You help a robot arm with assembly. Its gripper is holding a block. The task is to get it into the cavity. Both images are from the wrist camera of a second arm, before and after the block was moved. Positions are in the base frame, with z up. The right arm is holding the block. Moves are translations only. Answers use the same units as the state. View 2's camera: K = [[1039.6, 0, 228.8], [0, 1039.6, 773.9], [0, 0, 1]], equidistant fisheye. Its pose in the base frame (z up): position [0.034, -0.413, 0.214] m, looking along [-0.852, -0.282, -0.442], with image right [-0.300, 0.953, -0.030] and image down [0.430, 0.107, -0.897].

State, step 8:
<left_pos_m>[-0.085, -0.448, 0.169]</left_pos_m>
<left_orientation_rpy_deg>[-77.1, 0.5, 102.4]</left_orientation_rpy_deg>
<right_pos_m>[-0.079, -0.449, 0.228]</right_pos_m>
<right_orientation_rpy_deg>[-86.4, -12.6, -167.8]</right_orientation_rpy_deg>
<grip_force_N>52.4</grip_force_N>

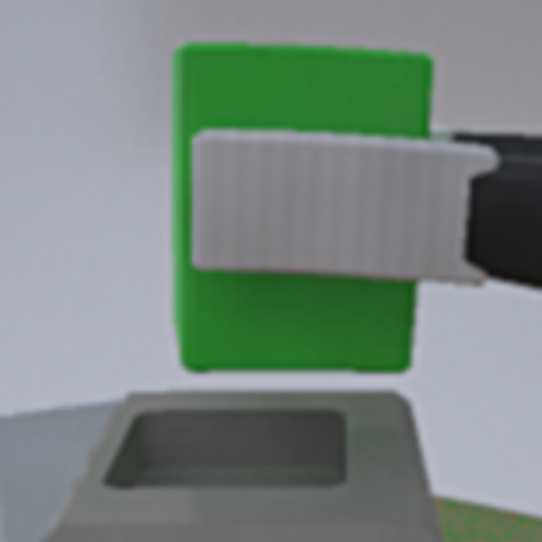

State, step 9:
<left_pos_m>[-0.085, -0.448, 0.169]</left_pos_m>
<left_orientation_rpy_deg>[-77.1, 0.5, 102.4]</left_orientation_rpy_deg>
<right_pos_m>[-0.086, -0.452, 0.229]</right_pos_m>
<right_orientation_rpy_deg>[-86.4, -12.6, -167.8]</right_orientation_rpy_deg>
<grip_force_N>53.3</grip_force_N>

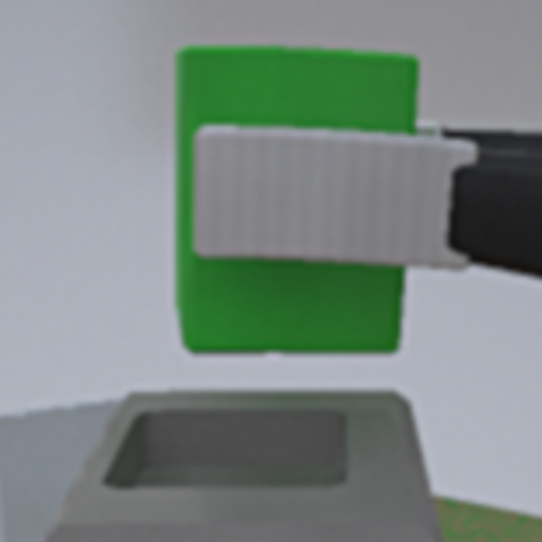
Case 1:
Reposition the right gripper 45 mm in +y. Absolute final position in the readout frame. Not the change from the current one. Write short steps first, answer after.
Now at [-0.086, -0.452, 0.229]
Move by [0.000, 0.045, 0.000]
x: -0.086 + 0.000 = -0.086
y: -0.452 + 0.045 = -0.407
z: 0.229 + 0.000 = 0.229
So: [-0.086, -0.407, 0.229]
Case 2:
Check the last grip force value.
53.3 N
